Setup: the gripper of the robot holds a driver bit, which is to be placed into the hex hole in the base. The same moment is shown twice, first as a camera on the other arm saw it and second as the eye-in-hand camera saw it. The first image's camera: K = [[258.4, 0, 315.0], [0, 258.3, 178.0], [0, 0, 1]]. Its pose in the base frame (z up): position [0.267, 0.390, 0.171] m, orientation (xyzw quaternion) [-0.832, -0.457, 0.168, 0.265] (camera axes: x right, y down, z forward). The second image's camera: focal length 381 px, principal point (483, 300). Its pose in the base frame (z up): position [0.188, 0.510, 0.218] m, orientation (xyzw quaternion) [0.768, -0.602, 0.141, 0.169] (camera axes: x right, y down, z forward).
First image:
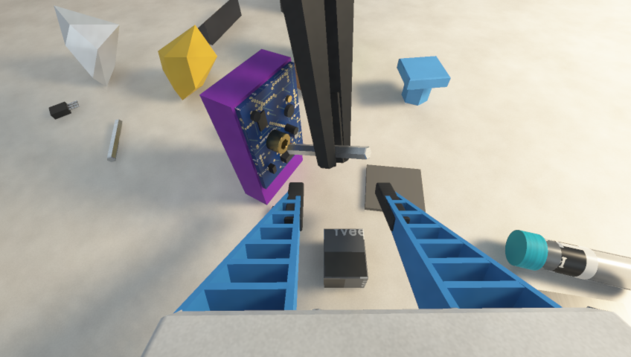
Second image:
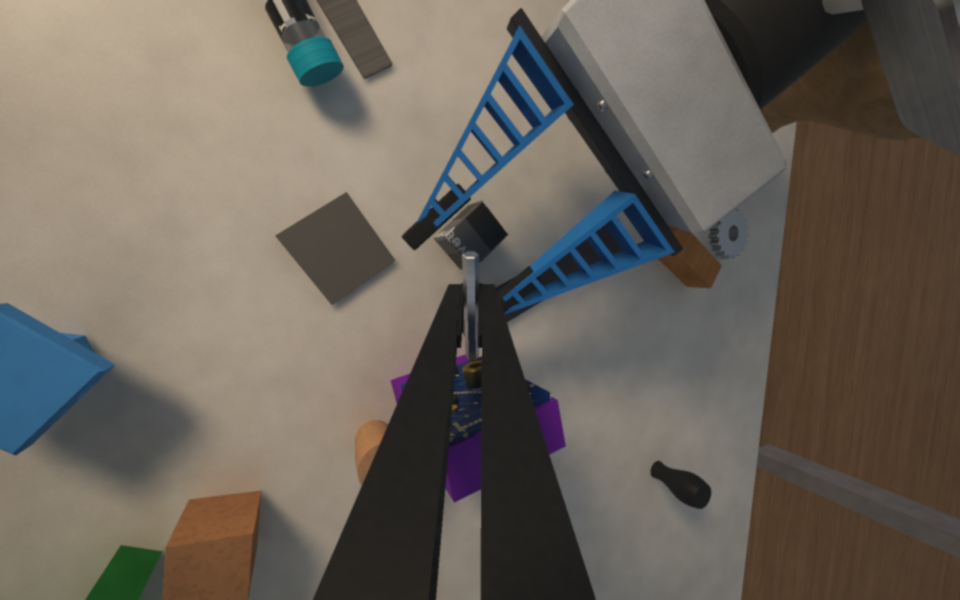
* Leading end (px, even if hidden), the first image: (290, 148)
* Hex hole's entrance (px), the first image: (284, 144)
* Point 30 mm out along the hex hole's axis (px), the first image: (327, 162)
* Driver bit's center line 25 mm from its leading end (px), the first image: (321, 150)
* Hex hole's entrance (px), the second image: (475, 365)
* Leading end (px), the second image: (472, 356)
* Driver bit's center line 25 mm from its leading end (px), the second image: (471, 313)
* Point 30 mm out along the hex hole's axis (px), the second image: (462, 304)
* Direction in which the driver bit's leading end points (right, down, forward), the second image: [0.00, 0.84, 0.55]
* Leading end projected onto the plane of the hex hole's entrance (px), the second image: (474, 364)
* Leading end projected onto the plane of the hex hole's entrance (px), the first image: (284, 146)
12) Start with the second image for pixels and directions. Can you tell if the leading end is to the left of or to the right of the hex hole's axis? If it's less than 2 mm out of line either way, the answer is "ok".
ok
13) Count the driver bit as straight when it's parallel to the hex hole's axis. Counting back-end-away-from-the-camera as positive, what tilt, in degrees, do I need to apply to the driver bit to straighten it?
23.3 degrees
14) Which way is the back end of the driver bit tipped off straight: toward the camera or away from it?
The back end is tipped toward the camera.
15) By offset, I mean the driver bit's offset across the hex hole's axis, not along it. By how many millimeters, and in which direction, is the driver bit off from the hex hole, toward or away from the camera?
1.8 mm away from the camera
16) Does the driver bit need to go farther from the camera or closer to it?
Closer to the camera, by 1.8 mm.
